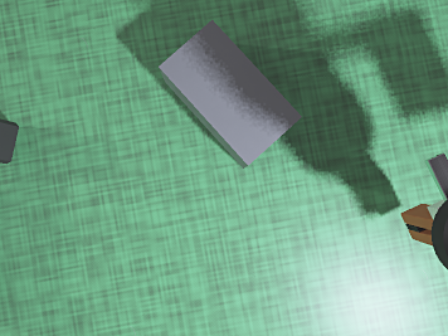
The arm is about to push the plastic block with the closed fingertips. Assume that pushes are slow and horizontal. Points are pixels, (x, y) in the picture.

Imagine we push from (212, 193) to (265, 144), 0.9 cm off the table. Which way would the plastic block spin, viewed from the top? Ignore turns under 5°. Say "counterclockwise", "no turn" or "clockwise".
counterclockwise
